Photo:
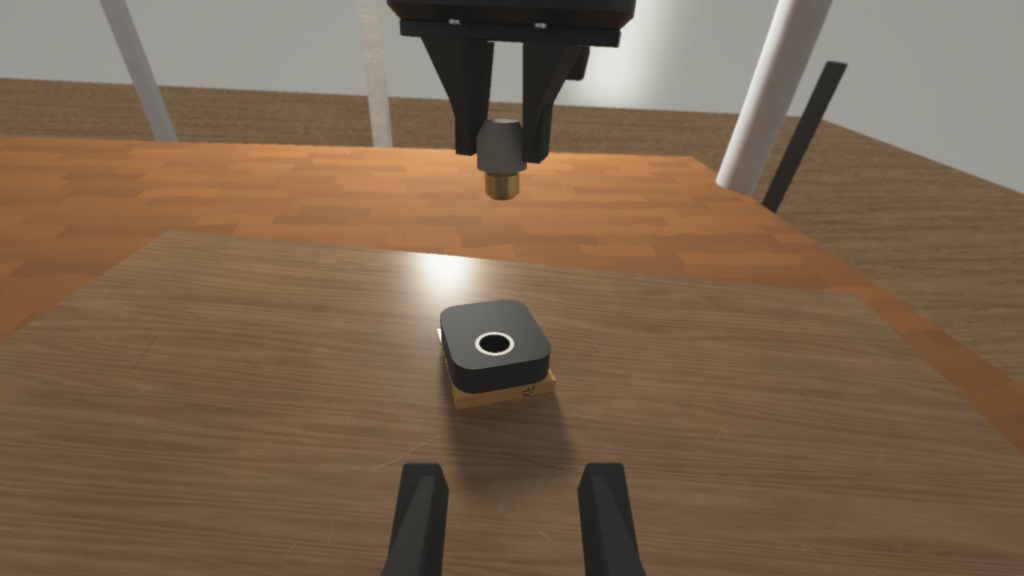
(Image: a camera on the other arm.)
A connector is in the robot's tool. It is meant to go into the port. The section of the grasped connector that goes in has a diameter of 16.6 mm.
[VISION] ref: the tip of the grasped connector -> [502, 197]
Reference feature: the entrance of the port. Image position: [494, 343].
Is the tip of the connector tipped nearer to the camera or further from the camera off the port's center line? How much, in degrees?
1 deg nearer
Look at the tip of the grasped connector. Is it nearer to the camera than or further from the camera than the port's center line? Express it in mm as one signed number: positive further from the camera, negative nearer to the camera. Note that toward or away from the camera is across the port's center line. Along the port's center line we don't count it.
12.2
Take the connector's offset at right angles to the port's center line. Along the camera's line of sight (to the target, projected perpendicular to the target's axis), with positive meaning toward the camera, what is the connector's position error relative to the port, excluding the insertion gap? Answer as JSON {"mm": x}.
{"mm": -12.2}
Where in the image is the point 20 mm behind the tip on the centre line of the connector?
[501, 154]
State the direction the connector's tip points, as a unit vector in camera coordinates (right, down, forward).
[-0.01, 0.89, 0.46]
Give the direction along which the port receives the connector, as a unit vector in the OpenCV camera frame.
[-0.04, 0.88, 0.48]
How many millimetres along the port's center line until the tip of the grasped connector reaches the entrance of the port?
78.4 mm
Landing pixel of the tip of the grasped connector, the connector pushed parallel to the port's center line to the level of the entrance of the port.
[498, 330]
